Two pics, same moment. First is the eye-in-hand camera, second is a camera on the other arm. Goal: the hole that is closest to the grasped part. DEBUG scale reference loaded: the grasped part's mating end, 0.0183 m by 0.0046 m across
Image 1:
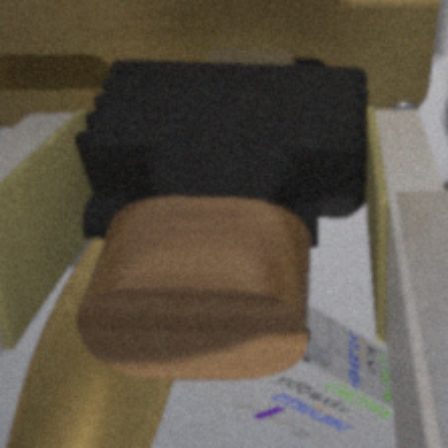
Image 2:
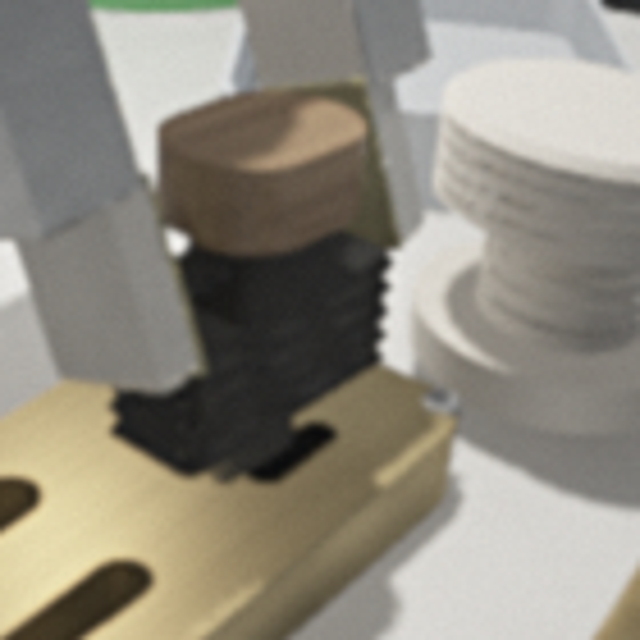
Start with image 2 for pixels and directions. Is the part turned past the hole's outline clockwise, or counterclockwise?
clockwise
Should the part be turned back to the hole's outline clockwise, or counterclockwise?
counterclockwise
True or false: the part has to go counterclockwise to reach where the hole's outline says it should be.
True.
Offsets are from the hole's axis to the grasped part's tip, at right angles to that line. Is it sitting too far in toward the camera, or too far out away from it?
Too far in toward the camera
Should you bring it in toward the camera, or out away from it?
Out away from it
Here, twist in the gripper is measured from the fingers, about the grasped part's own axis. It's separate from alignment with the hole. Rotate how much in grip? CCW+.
+3°
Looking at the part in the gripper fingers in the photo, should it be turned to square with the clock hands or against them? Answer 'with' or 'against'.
against
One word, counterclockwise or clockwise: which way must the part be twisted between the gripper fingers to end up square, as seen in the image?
counterclockwise
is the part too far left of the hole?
yes
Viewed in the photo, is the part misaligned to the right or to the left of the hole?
Left
